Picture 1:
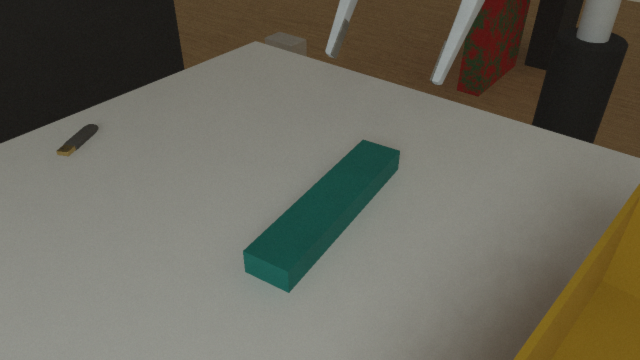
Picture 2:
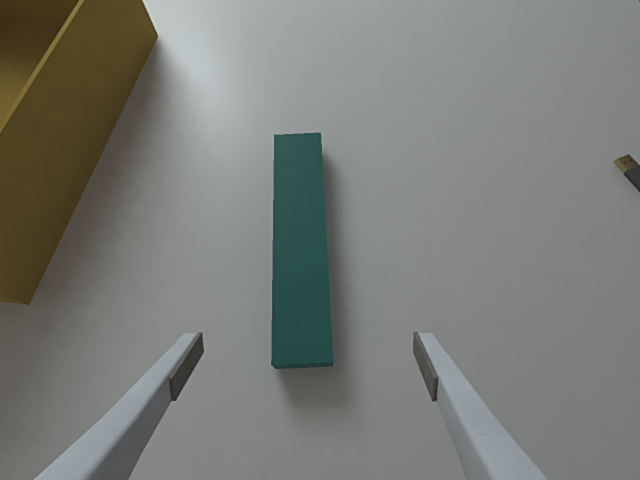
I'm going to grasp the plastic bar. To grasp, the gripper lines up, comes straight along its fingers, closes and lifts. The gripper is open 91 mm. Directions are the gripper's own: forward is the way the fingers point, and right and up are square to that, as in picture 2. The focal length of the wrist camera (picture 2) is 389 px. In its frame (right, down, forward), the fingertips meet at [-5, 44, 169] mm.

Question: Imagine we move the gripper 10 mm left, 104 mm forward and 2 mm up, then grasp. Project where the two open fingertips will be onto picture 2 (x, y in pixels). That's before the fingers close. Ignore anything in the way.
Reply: [235, 263] and [367, 262]

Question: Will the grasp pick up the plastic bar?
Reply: Yes.

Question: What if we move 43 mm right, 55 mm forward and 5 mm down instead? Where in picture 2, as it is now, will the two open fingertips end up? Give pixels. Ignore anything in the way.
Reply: [309, 301] and [469, 301]

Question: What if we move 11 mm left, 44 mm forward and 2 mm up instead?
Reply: [208, 297] and [376, 296]

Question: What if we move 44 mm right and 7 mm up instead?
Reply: [303, 327] and [517, 327]

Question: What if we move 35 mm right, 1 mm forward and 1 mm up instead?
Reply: [283, 339] and [494, 338]

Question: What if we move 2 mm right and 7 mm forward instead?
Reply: [212, 334] and [414, 333]

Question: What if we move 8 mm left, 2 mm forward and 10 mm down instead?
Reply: [190, 358] and [393, 358]

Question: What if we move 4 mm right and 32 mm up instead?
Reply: [206, 272] and [427, 270]

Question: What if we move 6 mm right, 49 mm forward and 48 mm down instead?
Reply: [246, 372] and [401, 372]
